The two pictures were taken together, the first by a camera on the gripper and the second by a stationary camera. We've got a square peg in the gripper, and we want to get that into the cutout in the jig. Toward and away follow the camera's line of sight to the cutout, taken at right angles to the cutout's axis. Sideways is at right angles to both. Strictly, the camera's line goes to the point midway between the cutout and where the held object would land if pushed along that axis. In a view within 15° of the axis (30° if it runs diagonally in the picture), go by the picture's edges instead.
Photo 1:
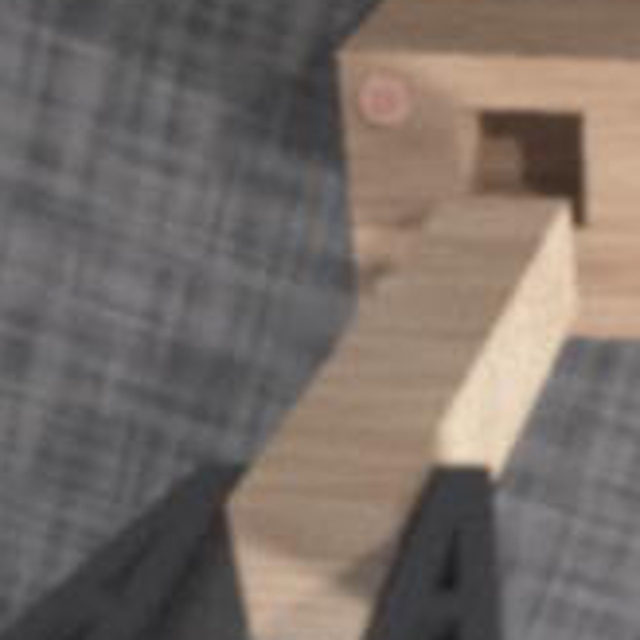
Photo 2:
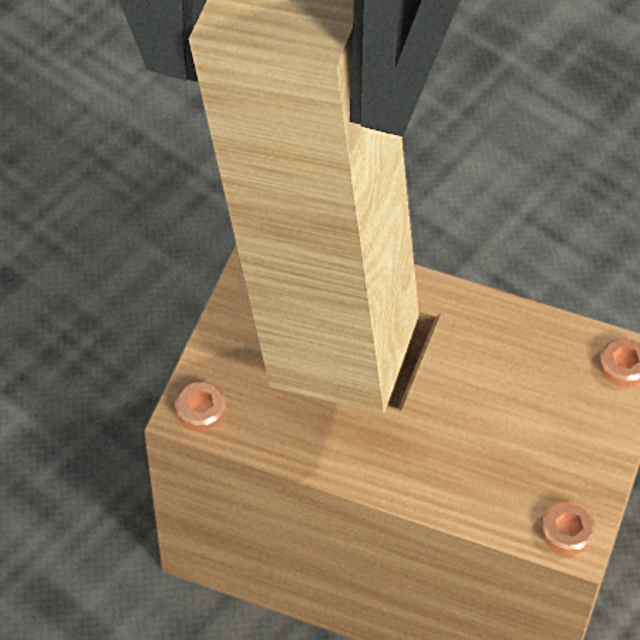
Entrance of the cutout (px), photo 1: (520, 169)
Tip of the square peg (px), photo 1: (511, 254)
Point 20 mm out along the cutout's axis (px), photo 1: (493, 229)
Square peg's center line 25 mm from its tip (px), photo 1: (453, 353)
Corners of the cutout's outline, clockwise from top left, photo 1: (456, 108), (580, 113), (583, 228), (462, 224)
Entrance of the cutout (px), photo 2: (362, 342)
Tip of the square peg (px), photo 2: (344, 350)
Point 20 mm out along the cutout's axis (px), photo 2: (367, 253)
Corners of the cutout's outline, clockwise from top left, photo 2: (328, 280), (435, 314), (398, 406), (288, 370)
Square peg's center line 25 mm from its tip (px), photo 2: (326, 237)
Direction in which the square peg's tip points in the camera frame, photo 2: [0.12, 0.53, 0.84]
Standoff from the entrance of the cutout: 9 mm
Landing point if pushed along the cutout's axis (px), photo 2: (343, 388)
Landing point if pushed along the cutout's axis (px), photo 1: (523, 226)

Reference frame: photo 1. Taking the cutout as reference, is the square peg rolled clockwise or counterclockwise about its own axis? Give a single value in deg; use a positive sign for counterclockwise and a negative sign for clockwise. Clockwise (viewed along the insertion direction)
2

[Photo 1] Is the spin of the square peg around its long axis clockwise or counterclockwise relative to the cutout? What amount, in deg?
2° counterclockwise

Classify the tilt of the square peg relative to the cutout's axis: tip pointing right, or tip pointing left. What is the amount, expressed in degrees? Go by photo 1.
3° right

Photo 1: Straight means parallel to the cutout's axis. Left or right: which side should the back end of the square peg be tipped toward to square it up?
Right

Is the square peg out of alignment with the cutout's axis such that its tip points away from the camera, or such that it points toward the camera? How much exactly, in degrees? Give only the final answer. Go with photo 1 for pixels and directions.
5° toward

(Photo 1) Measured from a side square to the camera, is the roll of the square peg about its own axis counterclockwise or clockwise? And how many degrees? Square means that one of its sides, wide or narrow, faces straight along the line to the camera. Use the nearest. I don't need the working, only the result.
32° counterclockwise

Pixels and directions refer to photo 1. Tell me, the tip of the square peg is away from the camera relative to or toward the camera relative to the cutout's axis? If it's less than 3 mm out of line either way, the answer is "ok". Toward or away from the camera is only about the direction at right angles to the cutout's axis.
Away
